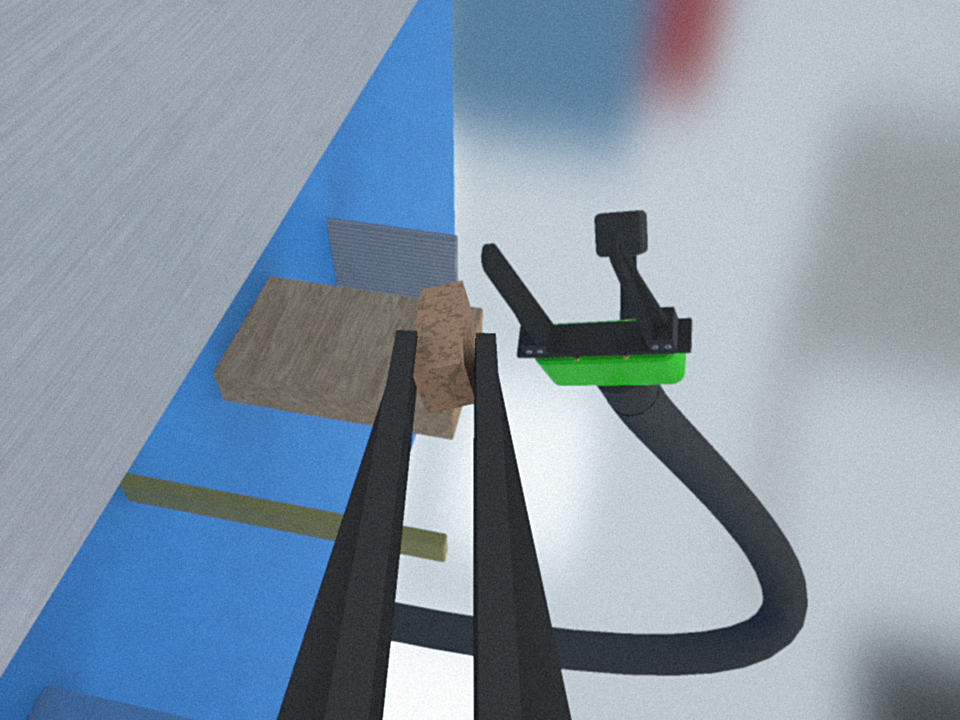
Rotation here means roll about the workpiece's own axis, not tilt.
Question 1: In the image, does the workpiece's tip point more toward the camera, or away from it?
away
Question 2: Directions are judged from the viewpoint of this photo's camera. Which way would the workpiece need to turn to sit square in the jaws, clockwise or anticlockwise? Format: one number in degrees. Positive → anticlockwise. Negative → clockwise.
-16
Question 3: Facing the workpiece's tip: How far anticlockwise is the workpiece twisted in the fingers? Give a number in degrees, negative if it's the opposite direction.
-16
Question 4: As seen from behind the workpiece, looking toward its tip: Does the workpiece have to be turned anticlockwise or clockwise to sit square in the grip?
clockwise
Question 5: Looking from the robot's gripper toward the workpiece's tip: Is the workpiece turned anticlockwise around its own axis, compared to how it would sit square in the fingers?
yes
